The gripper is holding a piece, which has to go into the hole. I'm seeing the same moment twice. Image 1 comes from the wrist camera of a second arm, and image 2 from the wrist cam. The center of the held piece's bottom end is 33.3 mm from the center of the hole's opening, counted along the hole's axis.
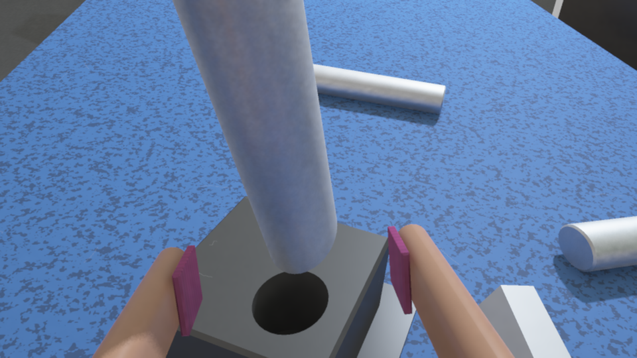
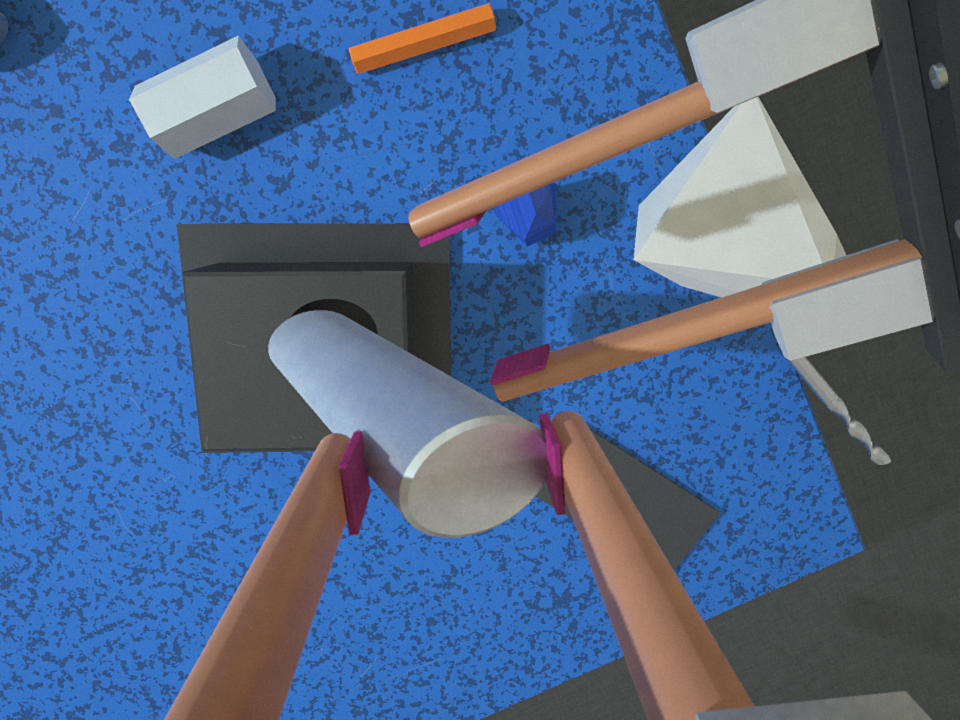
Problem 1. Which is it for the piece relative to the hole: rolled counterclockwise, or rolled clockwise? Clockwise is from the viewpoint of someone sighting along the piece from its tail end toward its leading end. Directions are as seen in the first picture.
Counterclockwise
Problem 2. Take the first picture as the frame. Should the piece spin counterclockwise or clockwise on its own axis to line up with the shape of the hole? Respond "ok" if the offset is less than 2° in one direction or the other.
Clockwise
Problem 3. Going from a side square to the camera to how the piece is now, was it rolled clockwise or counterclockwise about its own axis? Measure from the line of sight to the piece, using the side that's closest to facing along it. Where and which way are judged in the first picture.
Clockwise
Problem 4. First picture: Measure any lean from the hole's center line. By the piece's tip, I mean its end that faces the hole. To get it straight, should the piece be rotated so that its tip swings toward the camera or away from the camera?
Toward the camera
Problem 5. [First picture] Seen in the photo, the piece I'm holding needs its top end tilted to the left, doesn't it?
No
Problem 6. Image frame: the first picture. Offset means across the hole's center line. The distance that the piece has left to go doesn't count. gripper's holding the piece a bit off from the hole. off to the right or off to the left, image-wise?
to the right
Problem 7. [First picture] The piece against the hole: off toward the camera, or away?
toward the camera
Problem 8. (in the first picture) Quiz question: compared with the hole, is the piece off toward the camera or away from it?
Toward it
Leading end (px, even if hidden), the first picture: [303, 234]
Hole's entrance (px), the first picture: [290, 300]
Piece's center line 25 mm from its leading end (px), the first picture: [293, 195]
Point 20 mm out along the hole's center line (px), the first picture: [293, 260]
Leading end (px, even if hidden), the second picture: [314, 343]
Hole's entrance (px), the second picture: [331, 333]
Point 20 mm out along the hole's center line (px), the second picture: [322, 343]
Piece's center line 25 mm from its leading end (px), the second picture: [333, 358]
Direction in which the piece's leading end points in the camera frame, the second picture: [-0.47, -0.22, 0.86]
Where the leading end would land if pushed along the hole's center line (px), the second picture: [331, 325]
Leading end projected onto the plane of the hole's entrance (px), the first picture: [298, 302]
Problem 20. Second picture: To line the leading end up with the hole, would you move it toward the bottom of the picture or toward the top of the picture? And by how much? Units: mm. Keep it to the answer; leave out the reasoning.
Down, 3.1 mm
